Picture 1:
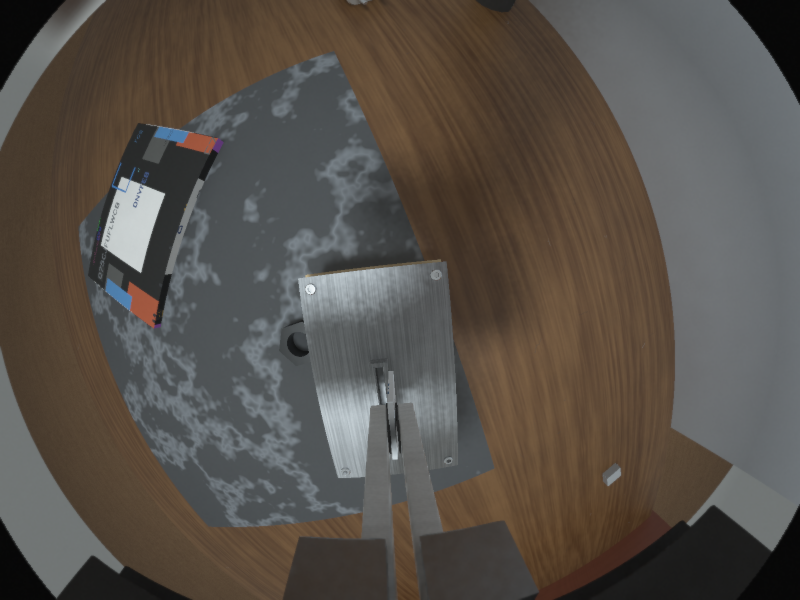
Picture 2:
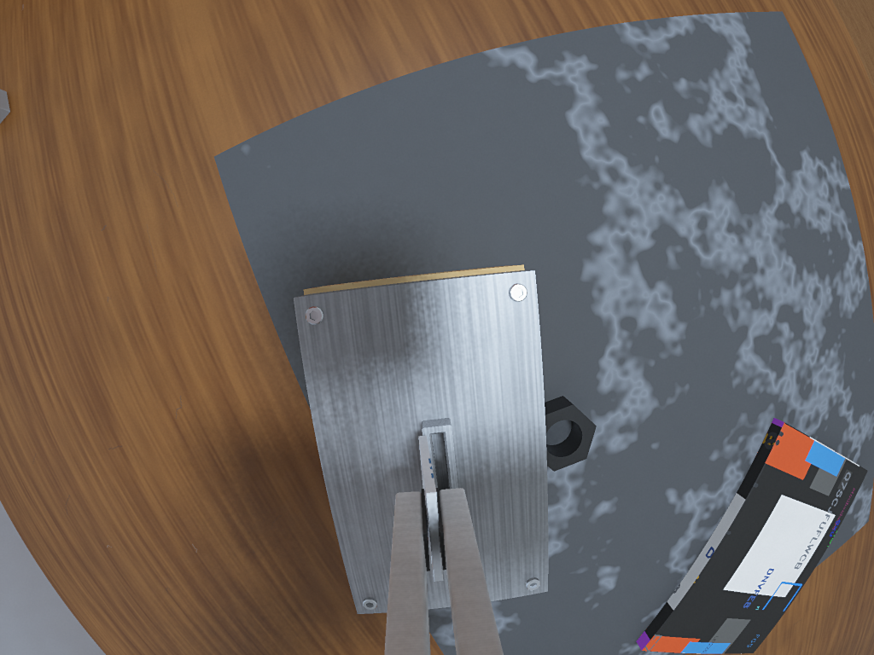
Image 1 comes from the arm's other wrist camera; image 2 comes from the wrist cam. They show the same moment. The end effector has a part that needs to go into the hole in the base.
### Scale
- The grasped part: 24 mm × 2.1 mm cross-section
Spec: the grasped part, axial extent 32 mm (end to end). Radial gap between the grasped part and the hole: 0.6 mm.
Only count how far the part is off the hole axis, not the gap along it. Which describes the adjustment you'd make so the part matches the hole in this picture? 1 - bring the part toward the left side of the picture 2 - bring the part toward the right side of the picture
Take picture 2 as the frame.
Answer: 2
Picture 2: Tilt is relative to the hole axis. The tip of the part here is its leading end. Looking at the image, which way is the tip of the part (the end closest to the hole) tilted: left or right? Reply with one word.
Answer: left
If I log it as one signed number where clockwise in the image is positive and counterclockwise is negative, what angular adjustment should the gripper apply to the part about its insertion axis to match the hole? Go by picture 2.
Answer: -2.5°
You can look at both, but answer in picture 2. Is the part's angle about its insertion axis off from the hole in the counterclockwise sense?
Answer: No.
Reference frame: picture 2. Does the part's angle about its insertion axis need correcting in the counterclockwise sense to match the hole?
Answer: Yes.
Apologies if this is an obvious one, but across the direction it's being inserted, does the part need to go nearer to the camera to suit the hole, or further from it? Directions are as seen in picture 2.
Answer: further
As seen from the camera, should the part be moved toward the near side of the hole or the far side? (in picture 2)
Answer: far
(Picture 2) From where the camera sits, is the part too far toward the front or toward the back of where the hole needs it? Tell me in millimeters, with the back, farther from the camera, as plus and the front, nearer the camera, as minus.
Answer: -1 mm
